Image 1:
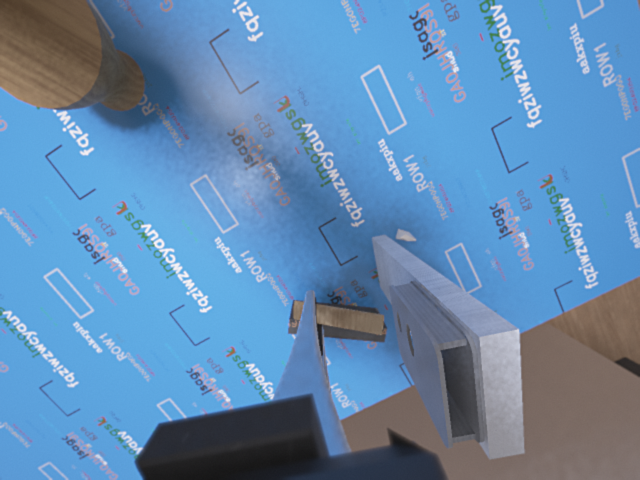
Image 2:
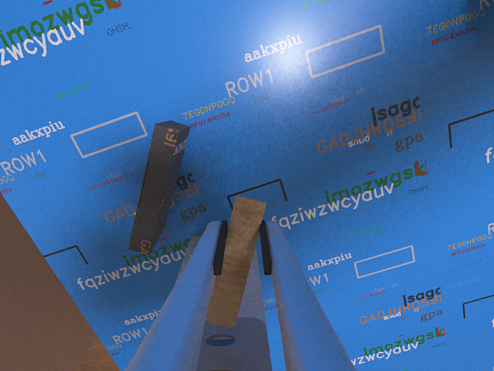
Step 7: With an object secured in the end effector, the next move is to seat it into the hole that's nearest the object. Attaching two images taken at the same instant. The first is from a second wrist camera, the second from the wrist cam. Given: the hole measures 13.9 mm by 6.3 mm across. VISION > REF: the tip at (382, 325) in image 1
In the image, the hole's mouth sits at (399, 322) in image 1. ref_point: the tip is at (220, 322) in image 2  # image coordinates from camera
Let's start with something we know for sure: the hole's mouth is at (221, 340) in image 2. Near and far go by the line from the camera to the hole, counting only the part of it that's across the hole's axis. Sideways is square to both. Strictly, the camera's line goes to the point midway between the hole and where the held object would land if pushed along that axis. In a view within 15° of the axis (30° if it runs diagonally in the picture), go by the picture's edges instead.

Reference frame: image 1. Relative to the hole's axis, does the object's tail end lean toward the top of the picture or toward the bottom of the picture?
Up
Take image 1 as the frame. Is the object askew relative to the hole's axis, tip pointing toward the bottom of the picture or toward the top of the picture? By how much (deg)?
Down, 20°
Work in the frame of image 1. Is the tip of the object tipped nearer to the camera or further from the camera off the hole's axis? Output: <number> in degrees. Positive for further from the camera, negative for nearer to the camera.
-3
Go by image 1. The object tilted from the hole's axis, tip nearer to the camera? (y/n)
Yes
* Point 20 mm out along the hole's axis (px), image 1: (366, 328)
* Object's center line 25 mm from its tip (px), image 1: (342, 318)
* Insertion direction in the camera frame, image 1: [0.98, -0.21, -0.03]
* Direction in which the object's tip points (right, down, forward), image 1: [0.97, 0.10, -0.21]
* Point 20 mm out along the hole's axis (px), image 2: (219, 304)
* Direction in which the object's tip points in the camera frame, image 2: [-0.24, 0.97, 0.04]
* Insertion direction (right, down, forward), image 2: [0.01, 0.95, 0.30]
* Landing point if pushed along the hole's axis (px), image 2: (221, 339)
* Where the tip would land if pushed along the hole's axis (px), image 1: (399, 321)
